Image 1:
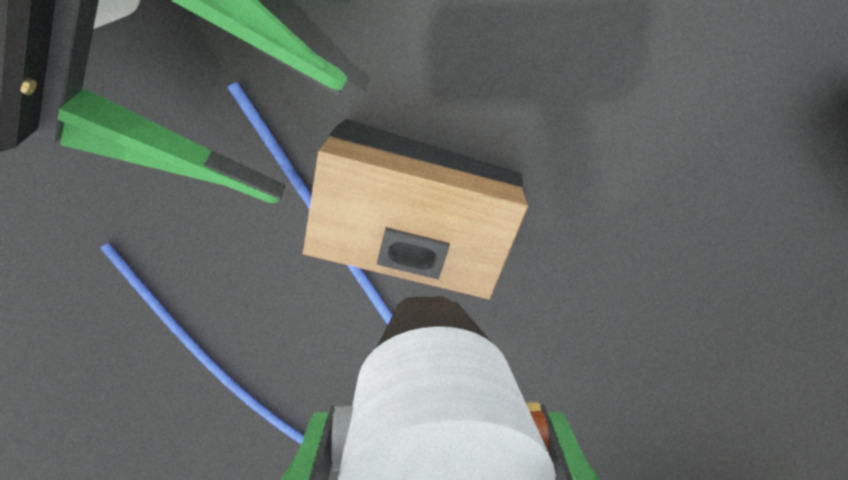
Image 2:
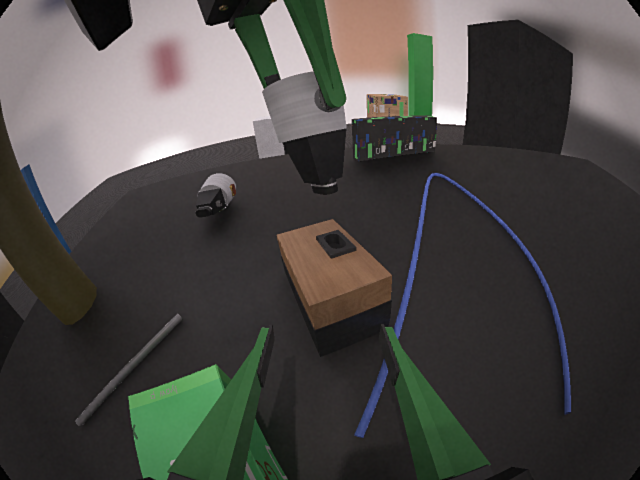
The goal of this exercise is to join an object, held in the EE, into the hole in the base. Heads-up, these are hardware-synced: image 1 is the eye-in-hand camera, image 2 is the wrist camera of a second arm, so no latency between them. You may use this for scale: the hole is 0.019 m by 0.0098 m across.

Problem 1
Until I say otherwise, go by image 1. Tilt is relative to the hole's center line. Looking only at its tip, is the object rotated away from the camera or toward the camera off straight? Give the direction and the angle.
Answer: Away from the camera, 2°

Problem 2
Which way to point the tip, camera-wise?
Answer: Toward the camera.

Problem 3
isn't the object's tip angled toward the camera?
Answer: no

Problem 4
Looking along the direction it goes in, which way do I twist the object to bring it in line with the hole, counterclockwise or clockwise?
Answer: Twist it 14° clockwise.

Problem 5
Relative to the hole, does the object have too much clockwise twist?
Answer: No.

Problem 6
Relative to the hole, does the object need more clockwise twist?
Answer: Yes.

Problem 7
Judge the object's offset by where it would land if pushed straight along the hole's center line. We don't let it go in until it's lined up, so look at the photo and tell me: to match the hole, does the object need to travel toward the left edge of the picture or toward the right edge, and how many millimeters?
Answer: Toward the left edge, 6.5 mm

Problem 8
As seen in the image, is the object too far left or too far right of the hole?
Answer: Too far right

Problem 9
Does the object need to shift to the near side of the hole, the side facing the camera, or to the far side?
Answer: near

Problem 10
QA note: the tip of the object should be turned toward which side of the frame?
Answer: Right

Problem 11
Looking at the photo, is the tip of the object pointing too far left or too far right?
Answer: It's pointing too far left.
